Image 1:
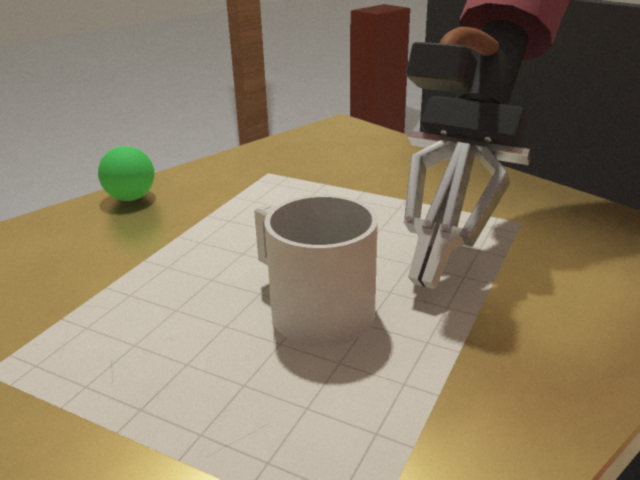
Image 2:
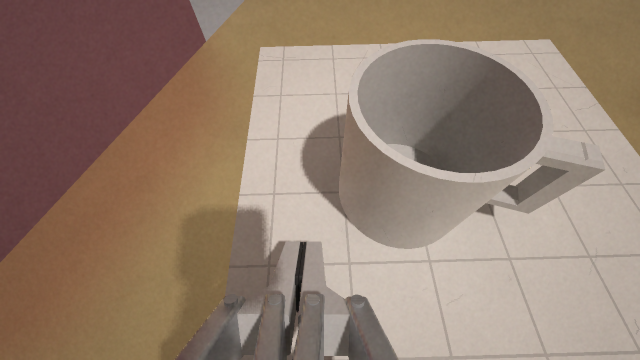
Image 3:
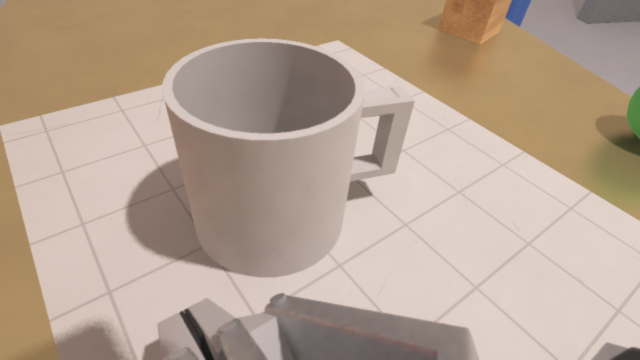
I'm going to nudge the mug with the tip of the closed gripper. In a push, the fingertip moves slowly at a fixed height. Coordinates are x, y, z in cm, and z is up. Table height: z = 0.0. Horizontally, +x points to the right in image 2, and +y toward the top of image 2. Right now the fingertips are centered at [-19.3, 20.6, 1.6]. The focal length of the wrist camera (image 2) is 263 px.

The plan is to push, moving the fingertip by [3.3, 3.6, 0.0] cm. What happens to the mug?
It slides, and turns clockwise by about 10° (seen from above).
